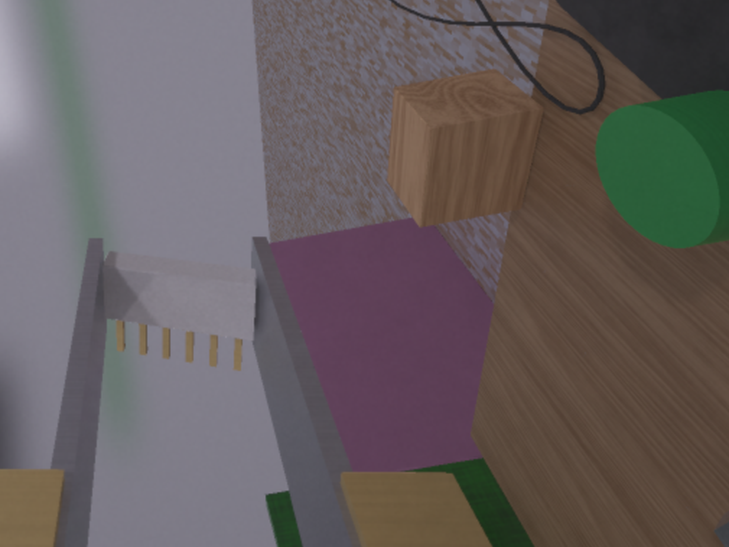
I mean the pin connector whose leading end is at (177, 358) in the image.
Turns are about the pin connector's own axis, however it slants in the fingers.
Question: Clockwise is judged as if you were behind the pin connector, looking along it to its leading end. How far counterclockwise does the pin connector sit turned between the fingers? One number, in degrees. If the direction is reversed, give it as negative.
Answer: -12
